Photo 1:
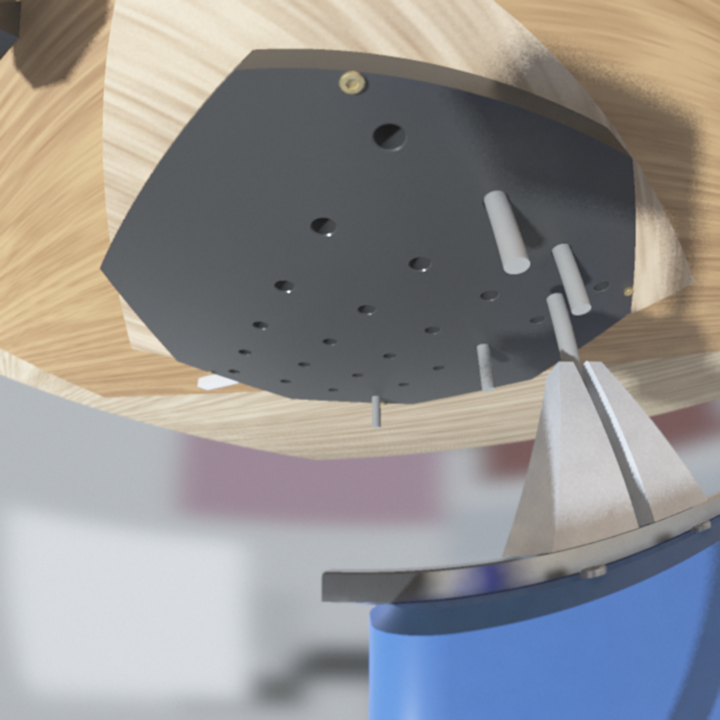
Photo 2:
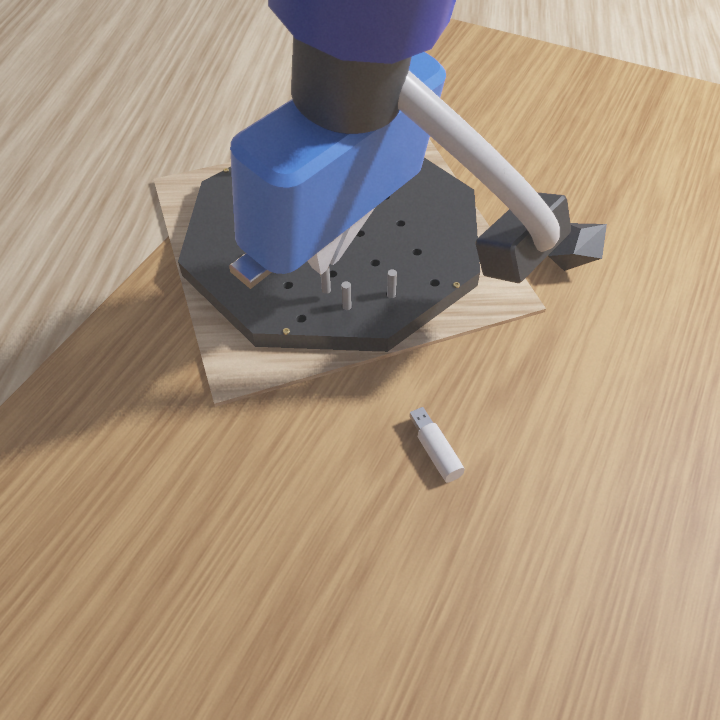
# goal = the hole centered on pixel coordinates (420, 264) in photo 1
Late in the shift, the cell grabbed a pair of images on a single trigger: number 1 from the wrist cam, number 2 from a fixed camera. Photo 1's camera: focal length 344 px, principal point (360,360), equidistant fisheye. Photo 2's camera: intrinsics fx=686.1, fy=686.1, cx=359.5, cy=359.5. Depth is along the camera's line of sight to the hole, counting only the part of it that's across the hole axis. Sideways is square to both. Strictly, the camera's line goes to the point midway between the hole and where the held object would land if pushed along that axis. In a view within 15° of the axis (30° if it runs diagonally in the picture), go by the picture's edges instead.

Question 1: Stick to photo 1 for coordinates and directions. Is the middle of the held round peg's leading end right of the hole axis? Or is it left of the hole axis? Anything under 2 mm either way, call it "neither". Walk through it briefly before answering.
Tip at (554,298), hole at (420,264)
Gap along the axis ≈ 6.4 mm
Pushed straight in, it lands at (549,280)
Its miss has a component of 123.1 px right
Scale that way ≈ 3.47 px/mm
Offset = 123.1 / 3.47 = 35.5 mm
Answer: Right
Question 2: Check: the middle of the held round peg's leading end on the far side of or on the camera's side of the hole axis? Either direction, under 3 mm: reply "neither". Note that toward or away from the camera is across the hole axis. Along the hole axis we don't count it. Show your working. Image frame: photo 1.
Photo 1: tip at (554,298), hole at (420,264)
Photo 2: tip at (326,290), hole at (375,262)
Let g be the gap along the axis, d the offset away from photo 1's camera, and s the offset to the right in photo 1
s ≈ 35.5 mm
In photo 1 it looks 12.1 mm out along the axis: 0.79 g + 0.6 d - 0.15 s = 12.1
In photo 2 it looks -28.3 mm across the axis (right is positive): -0.97 d - 0.23 s = -28.3
Solving: g = 6.3 mm, d = 20.8 mm
Answer: Far side
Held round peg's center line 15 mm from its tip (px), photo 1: (567,344)
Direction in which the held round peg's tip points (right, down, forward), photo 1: [0.00, -0.92, 0.38]
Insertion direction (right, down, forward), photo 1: [0.01, -0.92, 0.38]
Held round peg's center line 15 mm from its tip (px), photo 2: (325,272)
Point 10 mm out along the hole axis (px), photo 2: (375,250)
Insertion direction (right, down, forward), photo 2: [0.01, 0.60, 0.80]
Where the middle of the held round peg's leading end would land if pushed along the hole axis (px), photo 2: (326,297)
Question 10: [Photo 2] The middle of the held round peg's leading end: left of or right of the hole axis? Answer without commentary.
Left
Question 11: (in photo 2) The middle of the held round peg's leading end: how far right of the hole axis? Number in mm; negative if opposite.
-29.7
